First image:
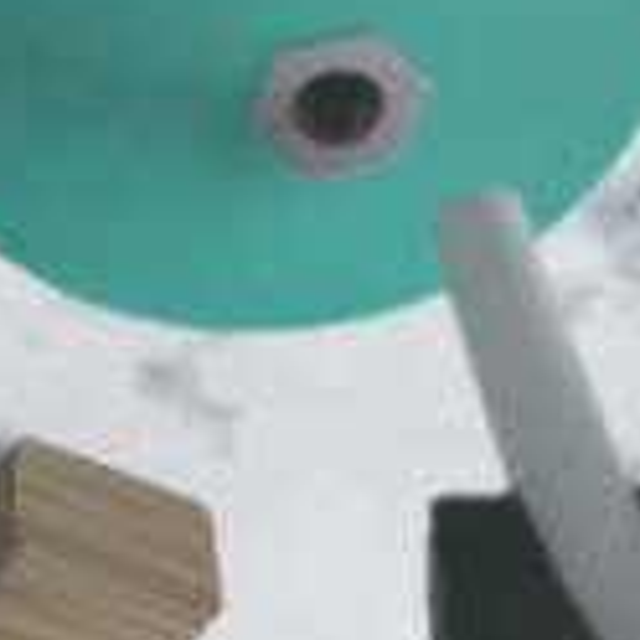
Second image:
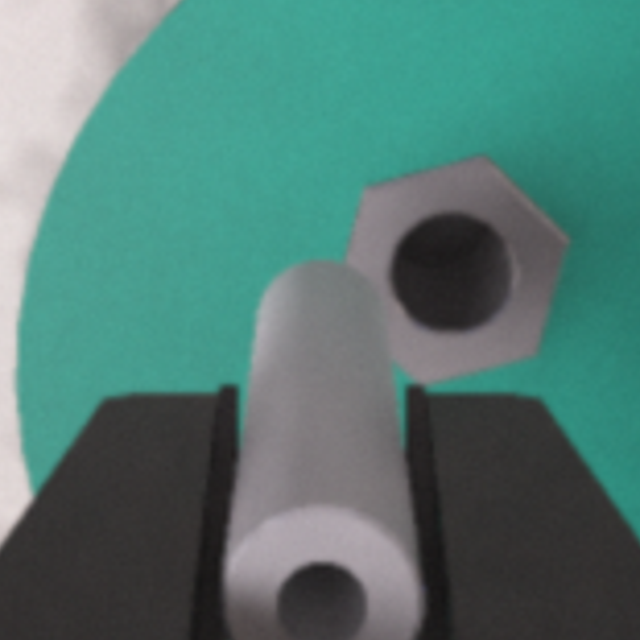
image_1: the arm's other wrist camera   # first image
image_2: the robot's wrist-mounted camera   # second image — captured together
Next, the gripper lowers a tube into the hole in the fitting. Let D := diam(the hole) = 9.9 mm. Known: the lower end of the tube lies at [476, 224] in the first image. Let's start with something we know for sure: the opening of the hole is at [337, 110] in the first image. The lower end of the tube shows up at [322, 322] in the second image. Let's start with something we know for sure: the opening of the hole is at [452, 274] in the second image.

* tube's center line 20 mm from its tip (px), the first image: [528, 372]
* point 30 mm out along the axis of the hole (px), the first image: [389, 303]
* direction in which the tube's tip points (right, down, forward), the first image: [-0.05, -0.53, 0.84]
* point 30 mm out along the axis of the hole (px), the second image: [478, 362]
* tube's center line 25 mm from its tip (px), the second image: [322, 412]
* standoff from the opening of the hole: 18.8 mm
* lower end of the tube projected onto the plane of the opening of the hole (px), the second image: [322, 271]
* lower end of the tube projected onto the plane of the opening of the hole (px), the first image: [436, 110]
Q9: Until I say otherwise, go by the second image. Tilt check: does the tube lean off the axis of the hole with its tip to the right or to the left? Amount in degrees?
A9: 0°
